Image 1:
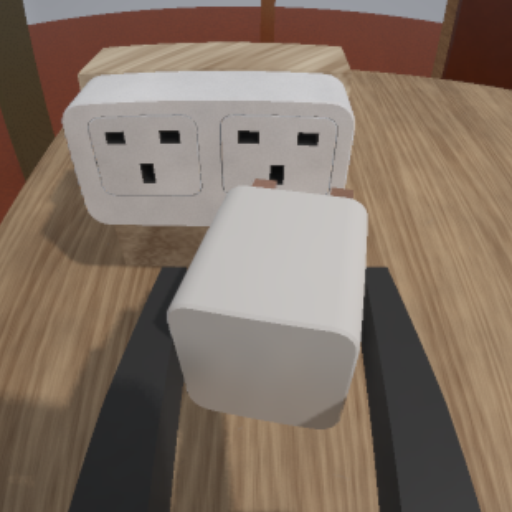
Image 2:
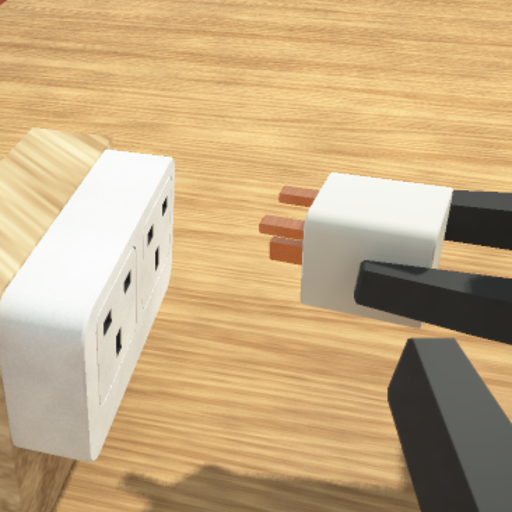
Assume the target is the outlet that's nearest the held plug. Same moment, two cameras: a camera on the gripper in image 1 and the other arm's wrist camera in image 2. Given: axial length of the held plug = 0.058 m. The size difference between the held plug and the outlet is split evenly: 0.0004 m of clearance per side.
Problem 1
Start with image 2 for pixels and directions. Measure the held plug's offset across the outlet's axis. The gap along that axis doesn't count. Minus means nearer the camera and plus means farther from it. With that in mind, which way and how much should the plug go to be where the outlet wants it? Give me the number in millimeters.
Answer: -1.9 mm

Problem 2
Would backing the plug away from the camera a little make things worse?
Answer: Yes

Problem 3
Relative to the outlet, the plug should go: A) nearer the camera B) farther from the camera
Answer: A

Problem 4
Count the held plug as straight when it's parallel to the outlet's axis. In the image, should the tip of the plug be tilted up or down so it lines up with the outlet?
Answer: down

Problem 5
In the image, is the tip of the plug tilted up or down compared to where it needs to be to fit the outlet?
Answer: up

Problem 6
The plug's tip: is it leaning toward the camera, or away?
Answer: away

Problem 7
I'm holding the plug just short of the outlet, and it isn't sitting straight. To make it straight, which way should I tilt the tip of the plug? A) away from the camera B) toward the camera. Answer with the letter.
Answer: B

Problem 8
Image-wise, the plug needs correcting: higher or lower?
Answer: Lower

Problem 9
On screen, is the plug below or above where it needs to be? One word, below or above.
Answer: above

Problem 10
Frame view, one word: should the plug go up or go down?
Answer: down
